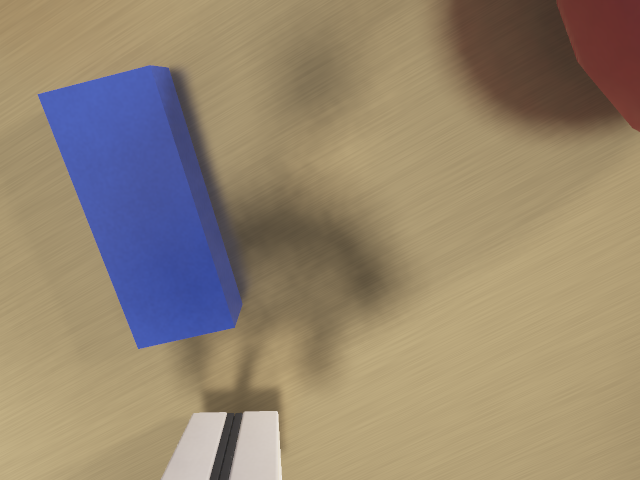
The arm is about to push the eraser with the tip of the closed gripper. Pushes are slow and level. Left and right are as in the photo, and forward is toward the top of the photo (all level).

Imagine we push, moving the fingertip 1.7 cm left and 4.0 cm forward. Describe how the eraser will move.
It slides, and turns clockwise by about 15° (seen from above).
